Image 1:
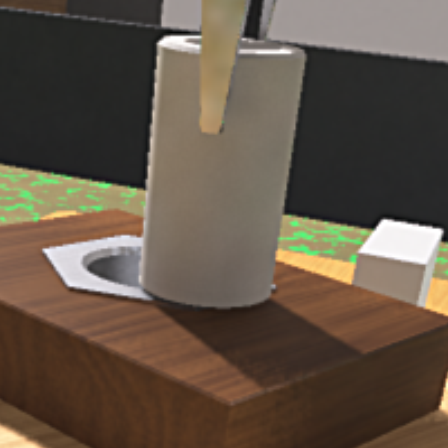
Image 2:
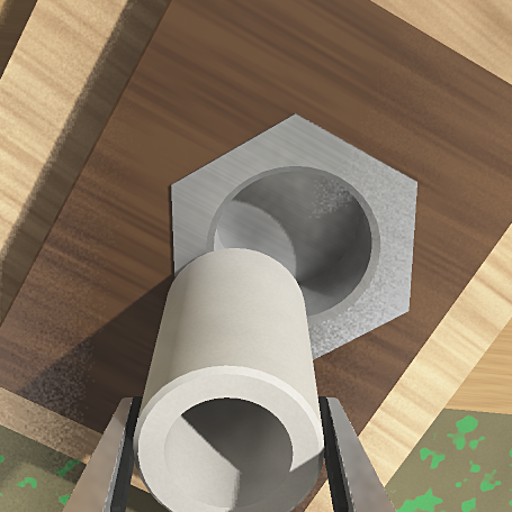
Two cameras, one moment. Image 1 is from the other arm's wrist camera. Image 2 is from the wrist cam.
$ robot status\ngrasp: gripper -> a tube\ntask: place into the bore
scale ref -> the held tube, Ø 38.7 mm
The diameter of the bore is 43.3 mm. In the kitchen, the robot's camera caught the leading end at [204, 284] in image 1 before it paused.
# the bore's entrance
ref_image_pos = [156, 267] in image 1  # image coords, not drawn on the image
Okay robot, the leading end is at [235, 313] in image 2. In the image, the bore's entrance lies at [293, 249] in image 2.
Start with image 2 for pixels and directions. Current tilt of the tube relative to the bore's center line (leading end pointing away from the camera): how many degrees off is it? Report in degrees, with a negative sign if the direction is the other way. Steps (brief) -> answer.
If it were straight, the tube would be seen about 26° from end-on
It's seen about 25° from end-on
Its rear end leans 26 - 25 = 1° nearer to the camera, so its leading end points further from the camera
Final answer: 1
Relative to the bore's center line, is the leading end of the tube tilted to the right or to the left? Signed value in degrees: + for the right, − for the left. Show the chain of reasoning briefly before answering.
Leading end at [235, 313]
50 mm back along its center line: [230, 412]
If it were straight, that would be at [235, 414]
The difference has a component of 5.1 px to the left
At about 4.57 px/mm, that's 5.1 / 4.57 = 1.1 mm
Its rear end leans asin(1.1 / 50) = 1° that way, so its leading end points to the right
Final answer: 1
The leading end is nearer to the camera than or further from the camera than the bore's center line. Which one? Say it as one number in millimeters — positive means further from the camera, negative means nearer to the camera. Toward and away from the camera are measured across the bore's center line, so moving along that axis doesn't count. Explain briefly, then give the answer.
Image 2: leading end at [235, 313], bore at [293, 249]
Image 1: leading end at [204, 284], bore at [156, 267]
Let g be the gap along the axis, d the offset away from image 2's camera, and s the offset to the right in image 2
s ≈ -17.4 mm
In image 2 it looks 14.4 mm out along the axis: 0.38 g + 0.92 d + 0.1 s = 14.4
In image 1 it looks -3.5 mm out along the axis: 0.96 g - 0.03 d + 0.27 s = -3.5
Solving: g = 1.8 mm, d = 16.8 mm
Final answer: 16.8
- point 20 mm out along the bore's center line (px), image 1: [163, 202]
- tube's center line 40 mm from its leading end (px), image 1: [221, 144]
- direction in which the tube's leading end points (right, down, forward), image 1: [-0.07, 0.88, 0.48]
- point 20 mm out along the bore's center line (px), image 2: [298, 279]
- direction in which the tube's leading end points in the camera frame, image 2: [0.02, -0.32, 0.95]
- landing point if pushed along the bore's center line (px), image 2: [235, 310]
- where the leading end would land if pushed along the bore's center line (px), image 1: [204, 290]
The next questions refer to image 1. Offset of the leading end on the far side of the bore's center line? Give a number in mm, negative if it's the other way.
-18.8
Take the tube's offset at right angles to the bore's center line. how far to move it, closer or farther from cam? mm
farther, 18.8 mm
